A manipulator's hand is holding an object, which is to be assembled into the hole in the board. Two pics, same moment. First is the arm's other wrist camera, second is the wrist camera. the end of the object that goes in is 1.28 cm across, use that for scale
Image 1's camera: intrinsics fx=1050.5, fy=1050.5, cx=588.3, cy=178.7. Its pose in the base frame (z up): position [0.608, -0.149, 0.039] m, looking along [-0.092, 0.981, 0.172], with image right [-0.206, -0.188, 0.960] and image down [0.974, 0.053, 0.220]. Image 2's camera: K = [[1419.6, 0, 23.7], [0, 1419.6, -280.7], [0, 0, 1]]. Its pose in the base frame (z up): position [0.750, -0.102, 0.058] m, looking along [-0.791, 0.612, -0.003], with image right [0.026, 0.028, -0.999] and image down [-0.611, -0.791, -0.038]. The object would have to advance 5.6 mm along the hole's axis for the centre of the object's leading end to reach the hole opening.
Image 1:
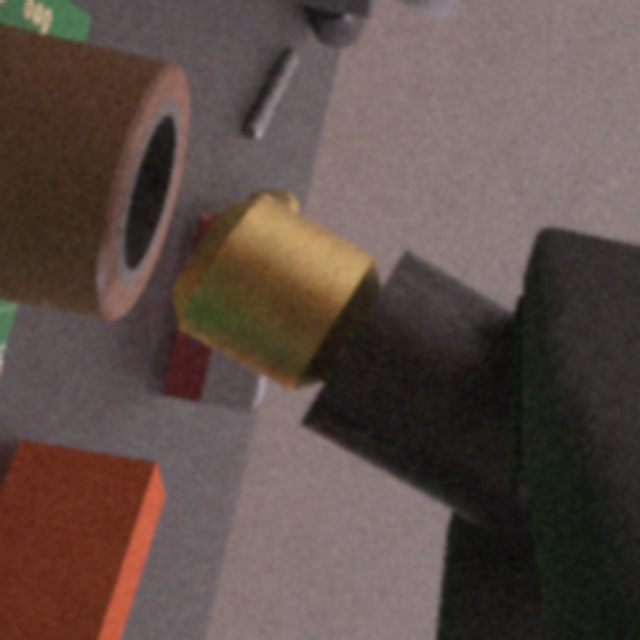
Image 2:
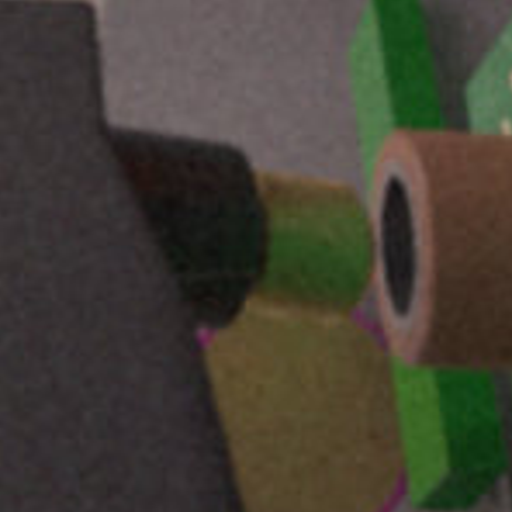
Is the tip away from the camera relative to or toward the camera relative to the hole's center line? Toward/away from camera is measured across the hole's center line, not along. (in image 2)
toward

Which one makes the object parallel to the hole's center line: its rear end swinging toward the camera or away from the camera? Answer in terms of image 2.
away

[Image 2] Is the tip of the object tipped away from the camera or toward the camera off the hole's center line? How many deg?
away, 18 degrees

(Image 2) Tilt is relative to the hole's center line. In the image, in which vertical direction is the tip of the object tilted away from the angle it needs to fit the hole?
Down

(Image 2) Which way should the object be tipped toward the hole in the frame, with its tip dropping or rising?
rising
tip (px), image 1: (204, 248)
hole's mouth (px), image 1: (150, 192)
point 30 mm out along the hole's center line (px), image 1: (501, 265)
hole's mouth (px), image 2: (397, 245)
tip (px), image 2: (351, 254)
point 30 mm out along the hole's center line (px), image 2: (94, 234)
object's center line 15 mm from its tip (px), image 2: (209, 233)
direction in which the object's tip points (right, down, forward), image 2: [0.94, 0.22, 0.26]
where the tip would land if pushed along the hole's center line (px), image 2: (409, 256)
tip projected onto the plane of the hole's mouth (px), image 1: (134, 234)

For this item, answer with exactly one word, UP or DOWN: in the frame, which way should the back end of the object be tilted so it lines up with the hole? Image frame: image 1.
UP
